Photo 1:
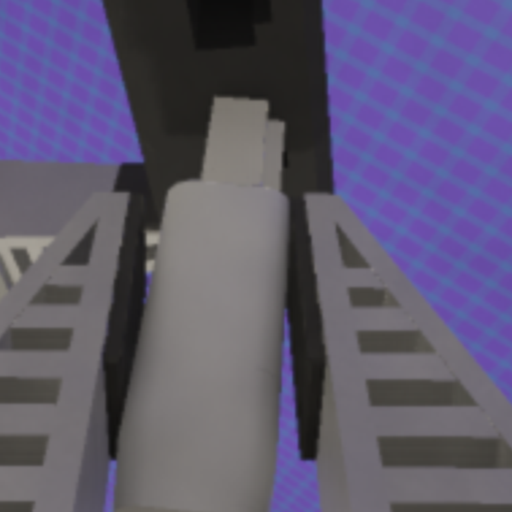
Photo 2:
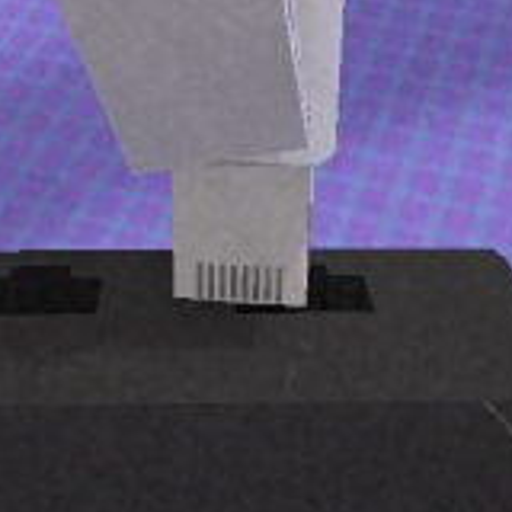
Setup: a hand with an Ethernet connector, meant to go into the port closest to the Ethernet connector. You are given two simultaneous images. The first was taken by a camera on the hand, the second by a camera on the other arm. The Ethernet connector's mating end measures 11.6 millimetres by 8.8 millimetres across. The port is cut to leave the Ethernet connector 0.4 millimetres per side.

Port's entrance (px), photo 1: (242, 155)
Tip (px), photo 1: (240, 130)
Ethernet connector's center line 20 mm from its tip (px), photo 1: (224, 261)
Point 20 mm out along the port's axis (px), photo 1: (241, 285)
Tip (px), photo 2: (243, 284)
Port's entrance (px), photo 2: (302, 293)
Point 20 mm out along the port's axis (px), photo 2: (309, 82)
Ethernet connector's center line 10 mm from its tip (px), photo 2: (244, 186)
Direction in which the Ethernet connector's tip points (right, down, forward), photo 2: [0.00, 0.89, 0.45]
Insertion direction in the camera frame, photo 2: [0.00, 0.93, 0.38]
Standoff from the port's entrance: 0.8 mm
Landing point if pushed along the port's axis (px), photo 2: (243, 292)
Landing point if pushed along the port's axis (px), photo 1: (240, 126)

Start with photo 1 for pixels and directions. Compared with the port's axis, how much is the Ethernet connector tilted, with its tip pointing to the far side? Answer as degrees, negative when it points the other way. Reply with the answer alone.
0

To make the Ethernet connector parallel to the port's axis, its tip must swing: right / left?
Left

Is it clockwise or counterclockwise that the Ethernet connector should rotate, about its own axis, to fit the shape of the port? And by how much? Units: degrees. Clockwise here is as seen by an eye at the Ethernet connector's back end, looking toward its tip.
8° counterclockwise

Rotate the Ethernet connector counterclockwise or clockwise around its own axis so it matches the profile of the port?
Counterclockwise

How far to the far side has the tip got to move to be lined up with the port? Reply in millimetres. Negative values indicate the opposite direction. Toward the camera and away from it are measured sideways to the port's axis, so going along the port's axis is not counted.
5.4

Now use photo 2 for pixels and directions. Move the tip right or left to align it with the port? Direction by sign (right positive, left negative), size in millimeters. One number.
5.4
